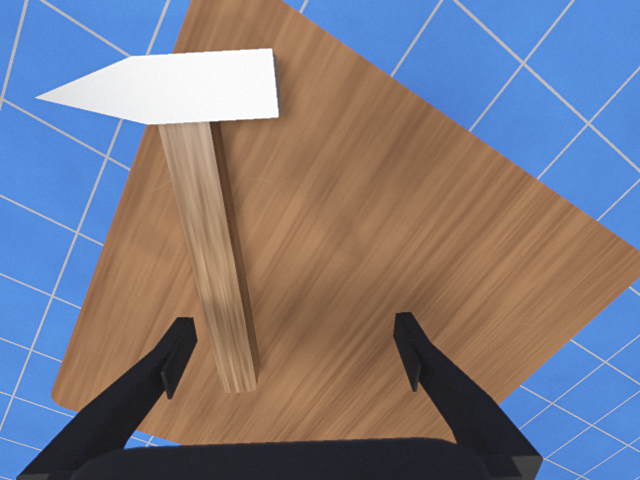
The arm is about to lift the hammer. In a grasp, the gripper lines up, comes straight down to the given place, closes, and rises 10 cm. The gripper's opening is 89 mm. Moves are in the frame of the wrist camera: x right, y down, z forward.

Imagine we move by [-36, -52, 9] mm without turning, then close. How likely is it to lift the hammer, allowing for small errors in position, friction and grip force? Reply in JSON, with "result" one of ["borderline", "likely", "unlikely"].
{"result": "likely"}

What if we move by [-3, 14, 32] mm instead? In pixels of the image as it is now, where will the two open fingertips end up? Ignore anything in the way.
[212, 339] and [375, 335]

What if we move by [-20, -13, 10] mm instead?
[162, 294] and [348, 291]
